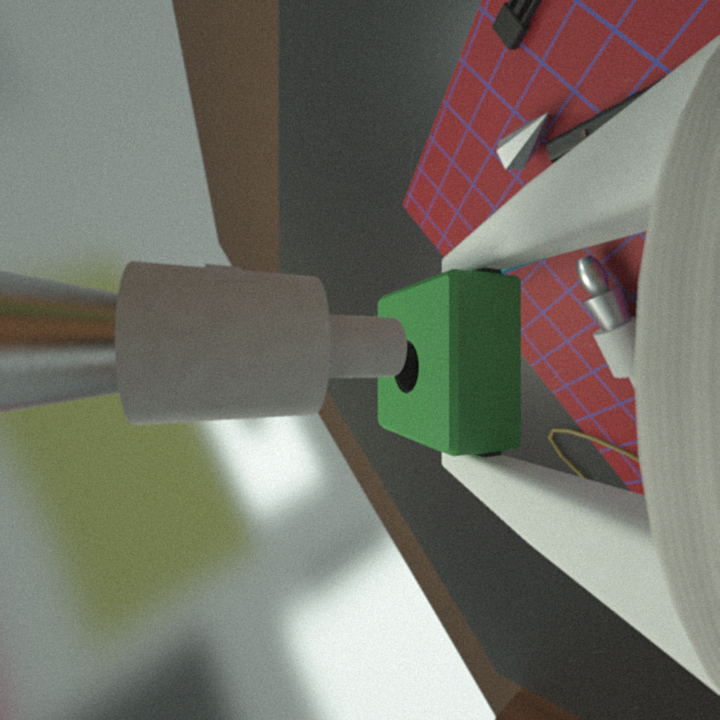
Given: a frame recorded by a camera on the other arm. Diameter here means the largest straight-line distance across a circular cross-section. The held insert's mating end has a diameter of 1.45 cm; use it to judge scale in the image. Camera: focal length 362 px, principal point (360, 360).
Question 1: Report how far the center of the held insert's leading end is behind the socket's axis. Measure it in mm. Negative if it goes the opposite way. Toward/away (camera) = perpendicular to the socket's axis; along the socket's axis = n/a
-21.4
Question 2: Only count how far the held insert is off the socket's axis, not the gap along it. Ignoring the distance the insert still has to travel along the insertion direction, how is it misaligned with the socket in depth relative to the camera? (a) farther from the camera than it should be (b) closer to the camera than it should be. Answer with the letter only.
b
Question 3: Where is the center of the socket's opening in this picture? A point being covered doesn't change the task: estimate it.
(405, 366)
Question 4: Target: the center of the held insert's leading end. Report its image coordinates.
(393, 347)
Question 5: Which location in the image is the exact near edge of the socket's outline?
(417, 367)
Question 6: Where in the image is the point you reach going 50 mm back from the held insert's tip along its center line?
(163, 344)
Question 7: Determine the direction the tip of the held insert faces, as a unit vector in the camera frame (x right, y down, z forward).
[0.93, 0.00, 0.36]
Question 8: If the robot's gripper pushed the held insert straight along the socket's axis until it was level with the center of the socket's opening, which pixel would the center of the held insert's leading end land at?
(444, 348)
